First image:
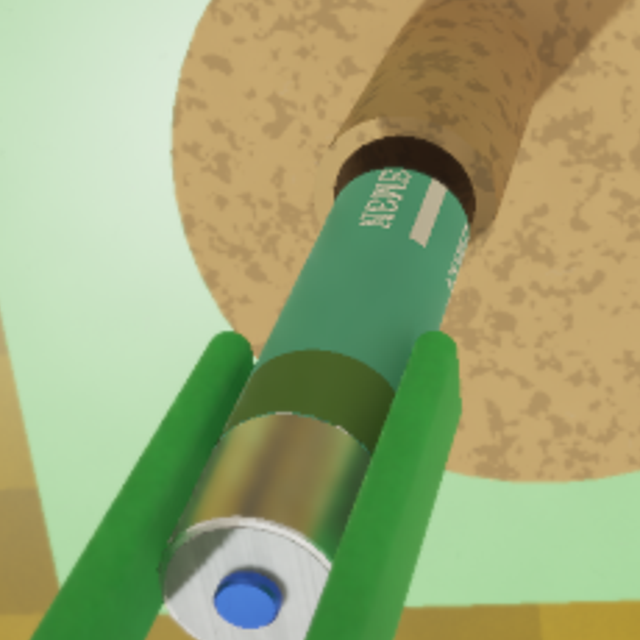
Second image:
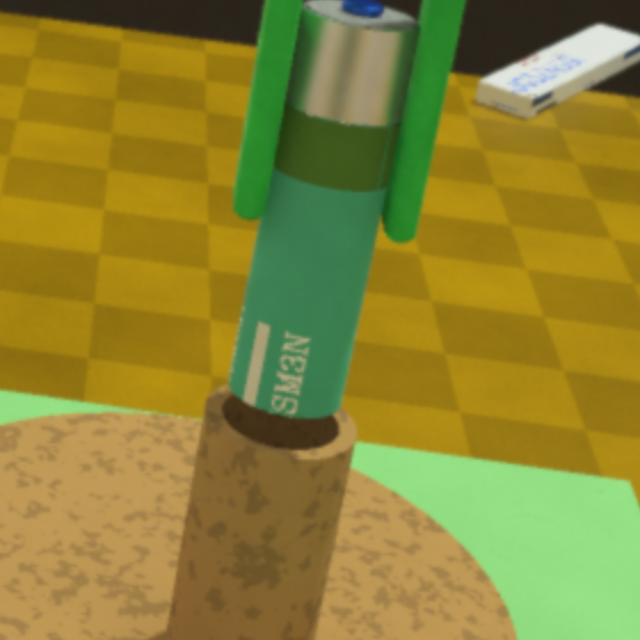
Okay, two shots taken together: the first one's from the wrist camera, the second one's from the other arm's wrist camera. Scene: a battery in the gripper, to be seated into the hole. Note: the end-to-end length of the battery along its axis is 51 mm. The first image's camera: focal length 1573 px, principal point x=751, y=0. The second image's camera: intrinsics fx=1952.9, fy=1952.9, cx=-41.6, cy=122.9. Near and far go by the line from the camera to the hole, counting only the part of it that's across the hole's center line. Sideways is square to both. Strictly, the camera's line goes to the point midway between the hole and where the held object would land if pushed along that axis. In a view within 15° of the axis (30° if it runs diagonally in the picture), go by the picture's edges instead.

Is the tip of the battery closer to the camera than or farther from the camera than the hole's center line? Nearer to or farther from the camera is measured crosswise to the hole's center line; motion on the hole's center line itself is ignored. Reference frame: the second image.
farther
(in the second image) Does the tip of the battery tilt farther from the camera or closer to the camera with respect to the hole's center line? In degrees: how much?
6° closer
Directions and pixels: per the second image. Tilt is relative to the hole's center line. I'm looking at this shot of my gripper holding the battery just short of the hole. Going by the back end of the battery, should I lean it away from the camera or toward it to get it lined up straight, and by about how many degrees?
Toward the camera, 6°
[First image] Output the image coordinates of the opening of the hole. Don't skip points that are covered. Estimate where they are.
x=404, y=200
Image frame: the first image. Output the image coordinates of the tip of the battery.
x=400, y=225
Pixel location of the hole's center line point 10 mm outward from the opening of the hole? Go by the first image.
x=383, y=245
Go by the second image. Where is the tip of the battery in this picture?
x=283, y=395
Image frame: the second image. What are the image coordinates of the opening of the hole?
x=280, y=418
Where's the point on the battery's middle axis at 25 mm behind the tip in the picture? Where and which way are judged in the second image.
x=321, y=209
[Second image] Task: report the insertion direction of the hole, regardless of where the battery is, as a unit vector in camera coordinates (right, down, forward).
[-0.10, 0.92, 0.37]
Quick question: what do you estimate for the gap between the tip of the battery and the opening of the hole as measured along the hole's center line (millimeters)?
2.4
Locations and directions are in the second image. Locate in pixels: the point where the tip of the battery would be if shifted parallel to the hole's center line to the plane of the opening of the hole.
x=280, y=411
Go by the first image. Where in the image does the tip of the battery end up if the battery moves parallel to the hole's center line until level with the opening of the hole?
x=405, y=215
